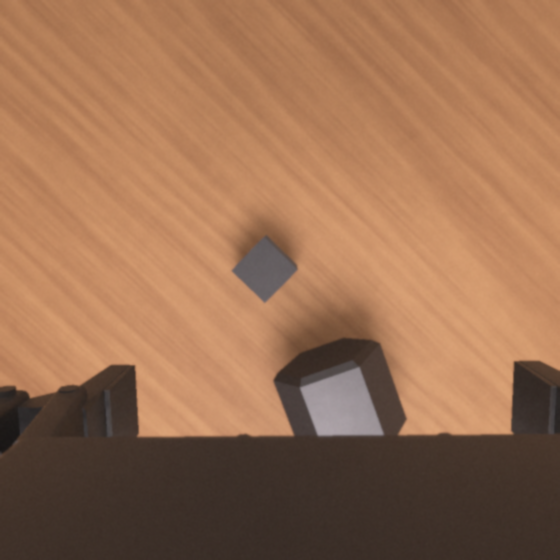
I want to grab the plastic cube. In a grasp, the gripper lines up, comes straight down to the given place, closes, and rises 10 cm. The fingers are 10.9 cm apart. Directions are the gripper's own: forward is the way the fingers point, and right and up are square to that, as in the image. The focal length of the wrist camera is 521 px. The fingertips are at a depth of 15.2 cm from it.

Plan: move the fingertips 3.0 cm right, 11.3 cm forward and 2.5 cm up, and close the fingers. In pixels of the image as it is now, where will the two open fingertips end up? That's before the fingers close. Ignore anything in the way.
(260, 270) and (479, 267)

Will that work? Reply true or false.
false

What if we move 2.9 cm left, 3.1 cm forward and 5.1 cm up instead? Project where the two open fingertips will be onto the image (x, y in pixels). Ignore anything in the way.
(73, 222) and (393, 217)

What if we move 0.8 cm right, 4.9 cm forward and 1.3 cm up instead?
(193, 320) and (479, 316)

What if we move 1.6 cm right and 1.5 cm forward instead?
(201, 382) and (544, 379)

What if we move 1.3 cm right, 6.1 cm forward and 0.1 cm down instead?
(213, 346) and (481, 344)
